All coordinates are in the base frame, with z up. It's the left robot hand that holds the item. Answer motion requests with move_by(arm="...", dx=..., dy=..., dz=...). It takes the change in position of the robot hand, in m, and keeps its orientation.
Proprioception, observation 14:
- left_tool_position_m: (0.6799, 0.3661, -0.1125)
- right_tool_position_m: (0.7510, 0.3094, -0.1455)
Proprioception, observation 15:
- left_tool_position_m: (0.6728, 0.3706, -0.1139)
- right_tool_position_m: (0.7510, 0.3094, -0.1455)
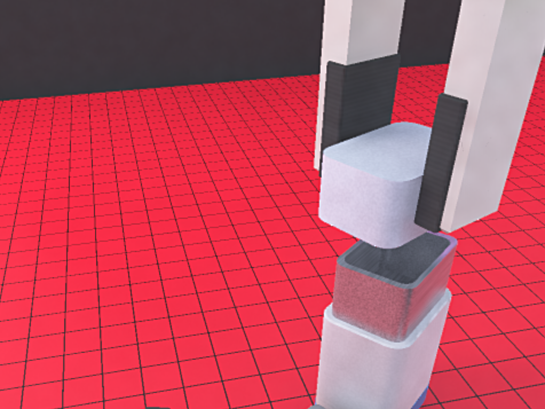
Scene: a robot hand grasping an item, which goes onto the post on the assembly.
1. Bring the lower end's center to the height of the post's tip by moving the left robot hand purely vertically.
move_by(arm="left", dx=0.0000, dy=0.0000, dz=-0.0113)

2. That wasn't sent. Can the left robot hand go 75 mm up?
move_by(arm="left", dx=0.0000, dy=0.0000, dz=0.0750)
